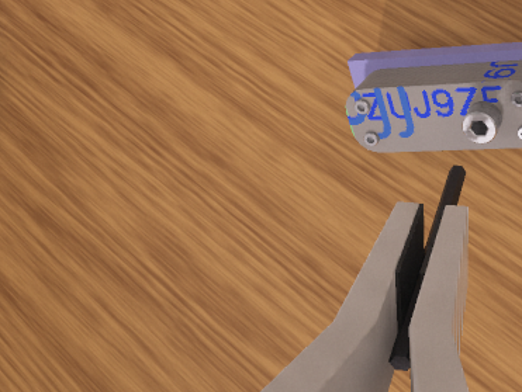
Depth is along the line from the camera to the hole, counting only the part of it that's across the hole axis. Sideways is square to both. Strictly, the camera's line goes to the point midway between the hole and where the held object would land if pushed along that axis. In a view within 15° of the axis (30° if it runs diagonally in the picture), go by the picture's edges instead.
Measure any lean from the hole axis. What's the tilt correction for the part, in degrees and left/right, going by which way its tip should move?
6° right
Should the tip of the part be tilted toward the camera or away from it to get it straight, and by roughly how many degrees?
Toward the camera, 5°
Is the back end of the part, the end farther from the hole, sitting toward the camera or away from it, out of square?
Toward the camera
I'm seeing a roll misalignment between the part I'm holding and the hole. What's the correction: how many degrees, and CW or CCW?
12° CCW
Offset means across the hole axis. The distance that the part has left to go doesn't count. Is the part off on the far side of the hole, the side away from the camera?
Yes
